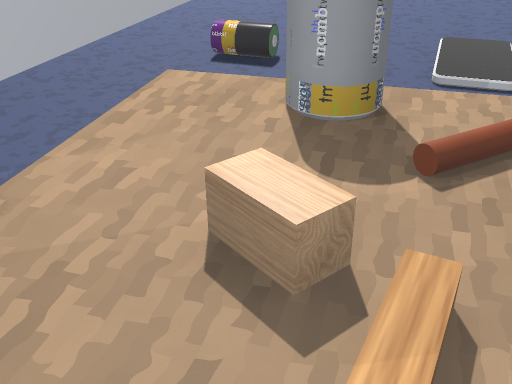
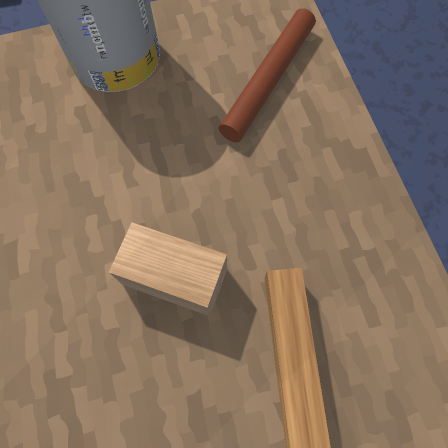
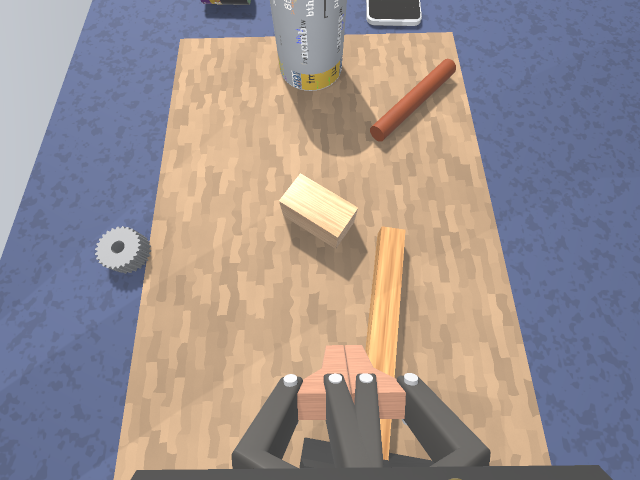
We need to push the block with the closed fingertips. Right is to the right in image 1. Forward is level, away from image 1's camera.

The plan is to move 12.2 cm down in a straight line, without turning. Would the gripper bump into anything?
No
